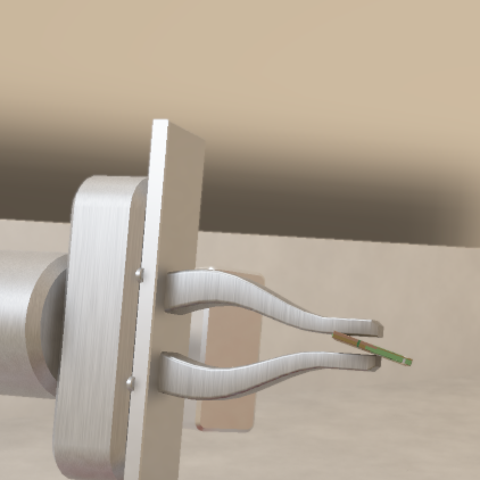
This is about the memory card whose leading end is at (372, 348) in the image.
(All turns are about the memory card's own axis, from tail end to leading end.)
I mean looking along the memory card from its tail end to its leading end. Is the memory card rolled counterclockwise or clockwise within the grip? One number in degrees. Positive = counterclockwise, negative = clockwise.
16

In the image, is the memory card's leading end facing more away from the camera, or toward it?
toward

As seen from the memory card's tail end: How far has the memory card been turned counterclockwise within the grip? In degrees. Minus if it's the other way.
16

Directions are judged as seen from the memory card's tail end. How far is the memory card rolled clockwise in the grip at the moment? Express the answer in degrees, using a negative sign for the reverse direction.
-16
